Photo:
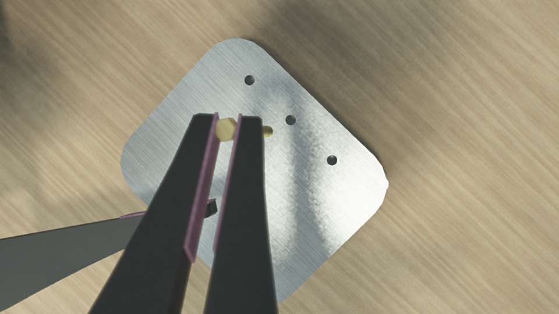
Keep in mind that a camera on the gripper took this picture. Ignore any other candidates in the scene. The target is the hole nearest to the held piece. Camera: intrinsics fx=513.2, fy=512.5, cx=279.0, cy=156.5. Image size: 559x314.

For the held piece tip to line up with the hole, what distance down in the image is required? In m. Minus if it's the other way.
-0.0035
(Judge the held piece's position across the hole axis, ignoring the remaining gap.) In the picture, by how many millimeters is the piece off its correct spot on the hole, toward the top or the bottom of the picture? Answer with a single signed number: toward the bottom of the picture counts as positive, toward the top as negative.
+3.5 mm
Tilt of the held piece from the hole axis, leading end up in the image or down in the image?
down
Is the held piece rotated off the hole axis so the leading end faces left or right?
right
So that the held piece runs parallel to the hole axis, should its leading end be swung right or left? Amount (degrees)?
11 degrees left
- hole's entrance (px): (290, 120)
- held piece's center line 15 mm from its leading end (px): (246, 130)
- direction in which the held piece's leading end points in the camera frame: [0.31, -0.03, 0.95]
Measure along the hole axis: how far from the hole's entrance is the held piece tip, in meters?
Can't tell exactly from nearly end-on: about 0.0470 to 0.0670 m. A side view would help.
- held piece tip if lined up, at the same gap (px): (267, 117)
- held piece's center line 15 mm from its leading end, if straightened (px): (258, 132)
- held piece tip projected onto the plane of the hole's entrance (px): (290, 129)
